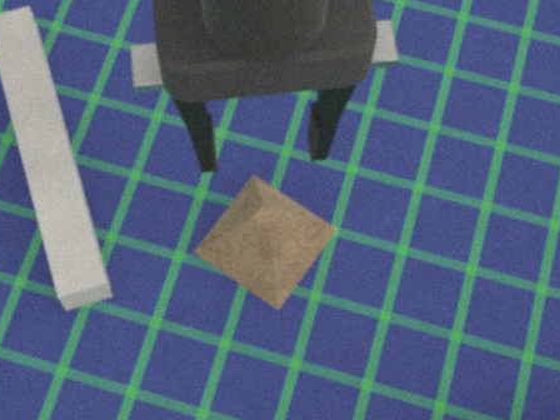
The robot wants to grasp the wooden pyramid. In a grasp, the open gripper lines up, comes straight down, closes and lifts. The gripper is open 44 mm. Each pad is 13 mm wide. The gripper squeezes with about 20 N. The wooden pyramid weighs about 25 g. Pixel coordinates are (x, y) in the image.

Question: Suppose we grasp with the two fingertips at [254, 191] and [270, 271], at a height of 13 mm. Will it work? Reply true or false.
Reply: false
